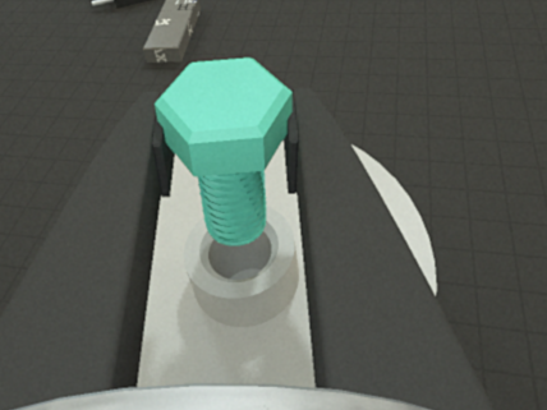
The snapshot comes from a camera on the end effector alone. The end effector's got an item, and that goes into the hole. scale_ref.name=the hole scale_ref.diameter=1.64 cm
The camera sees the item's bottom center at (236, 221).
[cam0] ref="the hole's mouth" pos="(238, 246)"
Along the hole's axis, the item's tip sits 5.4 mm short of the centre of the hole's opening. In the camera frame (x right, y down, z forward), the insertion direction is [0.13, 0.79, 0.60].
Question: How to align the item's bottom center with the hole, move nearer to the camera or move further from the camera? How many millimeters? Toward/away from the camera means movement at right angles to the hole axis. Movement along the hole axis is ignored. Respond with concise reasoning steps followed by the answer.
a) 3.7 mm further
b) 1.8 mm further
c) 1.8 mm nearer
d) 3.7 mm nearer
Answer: Bottom at (236, 221), hole at (238, 246)
Gap along the axis ≈ 5.4 mm
Pushed straight in, it lands at (239, 234)
Its miss has a component of 11.9 px further from the camera
Scale that way ≈ 3.24 px/mm
Offset = 11.9 / 3.24 = 3.7 mm
Final answer: d
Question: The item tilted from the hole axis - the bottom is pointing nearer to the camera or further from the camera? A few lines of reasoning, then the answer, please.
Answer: Bottom at (236, 221)
30 mm back along its center line: (227, 137)
If it were straight, that would be at (216, 136)
The difference has a component of 3.1 px nearer to the camera
At about 3.11 px/mm, that's 3.1 / 3.11 = 1.0 mm
Its back end leans asin(1.0 / 30) = 2° that way, so its bottom points further from the camera
Final answer: further
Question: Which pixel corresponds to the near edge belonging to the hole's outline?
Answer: (245, 274)
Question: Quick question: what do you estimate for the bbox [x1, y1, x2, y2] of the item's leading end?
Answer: [207, 198, 264, 245]
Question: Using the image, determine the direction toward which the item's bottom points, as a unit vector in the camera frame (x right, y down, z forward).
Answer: [0.04, 0.78, 0.62]
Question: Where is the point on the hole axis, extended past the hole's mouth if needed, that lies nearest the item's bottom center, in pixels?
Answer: (235, 233)
